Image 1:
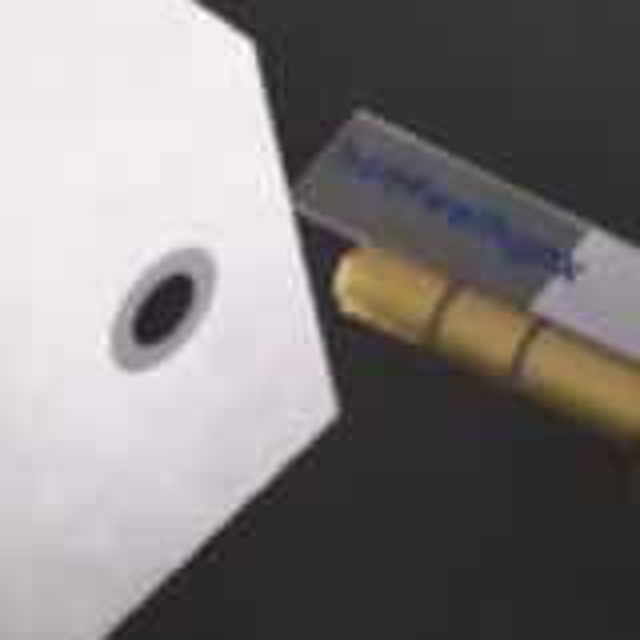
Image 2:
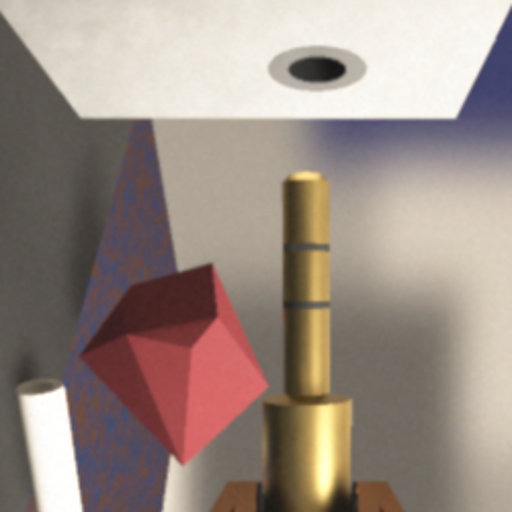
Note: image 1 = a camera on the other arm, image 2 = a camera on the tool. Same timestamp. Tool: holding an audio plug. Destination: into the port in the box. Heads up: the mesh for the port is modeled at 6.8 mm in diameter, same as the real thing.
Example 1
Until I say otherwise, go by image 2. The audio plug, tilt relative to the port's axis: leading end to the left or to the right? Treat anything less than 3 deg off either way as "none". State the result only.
none
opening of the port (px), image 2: (317, 69)
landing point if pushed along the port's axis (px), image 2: (305, 114)
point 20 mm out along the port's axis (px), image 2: (317, 242)

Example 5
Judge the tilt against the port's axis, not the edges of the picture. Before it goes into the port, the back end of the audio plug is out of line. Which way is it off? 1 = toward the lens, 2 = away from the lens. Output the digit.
2

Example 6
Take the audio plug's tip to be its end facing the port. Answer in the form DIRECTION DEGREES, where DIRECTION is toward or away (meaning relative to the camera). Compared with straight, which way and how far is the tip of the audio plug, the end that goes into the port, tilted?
toward 10
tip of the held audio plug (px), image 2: (305, 175)
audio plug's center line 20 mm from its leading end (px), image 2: (306, 326)
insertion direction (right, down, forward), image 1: [-0.76, -0.56, 0.32]

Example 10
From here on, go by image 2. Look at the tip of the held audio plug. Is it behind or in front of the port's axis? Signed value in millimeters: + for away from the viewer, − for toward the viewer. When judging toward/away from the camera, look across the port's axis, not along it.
12.8
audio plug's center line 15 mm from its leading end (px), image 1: (513, 346)
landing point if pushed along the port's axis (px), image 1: (279, 217)
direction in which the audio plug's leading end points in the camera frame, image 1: [-0.86, -0.44, 0.27]
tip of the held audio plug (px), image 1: (352, 269)
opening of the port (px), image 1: (163, 309)

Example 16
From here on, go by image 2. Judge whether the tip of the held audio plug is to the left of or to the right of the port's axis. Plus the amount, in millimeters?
1.4 mm left

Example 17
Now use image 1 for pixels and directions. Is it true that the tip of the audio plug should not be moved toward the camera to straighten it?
Yes
